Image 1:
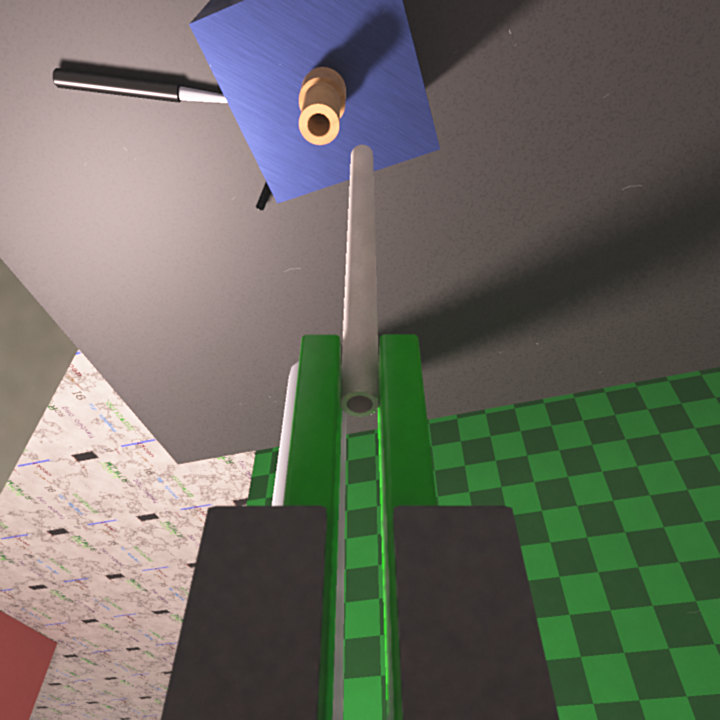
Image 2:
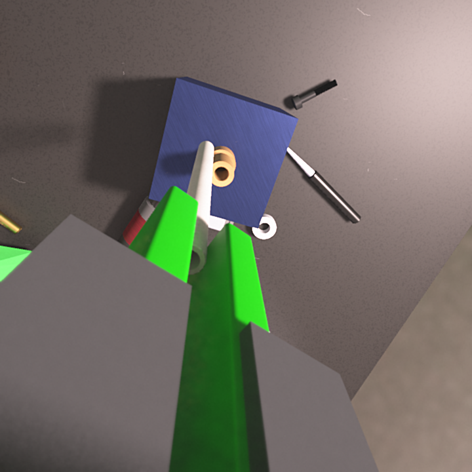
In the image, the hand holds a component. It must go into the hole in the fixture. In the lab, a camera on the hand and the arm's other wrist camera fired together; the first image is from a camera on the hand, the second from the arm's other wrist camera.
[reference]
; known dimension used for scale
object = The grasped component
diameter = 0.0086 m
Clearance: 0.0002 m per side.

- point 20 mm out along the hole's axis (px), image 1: (316, 146)
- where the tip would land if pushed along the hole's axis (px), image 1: (362, 146)
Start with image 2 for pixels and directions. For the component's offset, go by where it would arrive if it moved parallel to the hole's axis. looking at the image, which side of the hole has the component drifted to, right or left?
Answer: left
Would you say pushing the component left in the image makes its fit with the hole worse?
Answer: Yes
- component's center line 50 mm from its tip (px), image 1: (361, 219)
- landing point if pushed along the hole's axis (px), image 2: (206, 145)
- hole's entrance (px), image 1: (319, 124)
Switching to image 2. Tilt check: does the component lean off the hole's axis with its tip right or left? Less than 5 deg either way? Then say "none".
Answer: none
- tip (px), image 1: (362, 155)
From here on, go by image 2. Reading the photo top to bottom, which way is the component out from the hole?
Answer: Toward the top
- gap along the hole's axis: 8.6 mm
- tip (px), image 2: (206, 148)
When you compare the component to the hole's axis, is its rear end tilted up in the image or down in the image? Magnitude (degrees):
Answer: down, 1 deg
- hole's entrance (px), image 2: (221, 174)
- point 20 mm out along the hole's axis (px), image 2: (221, 183)
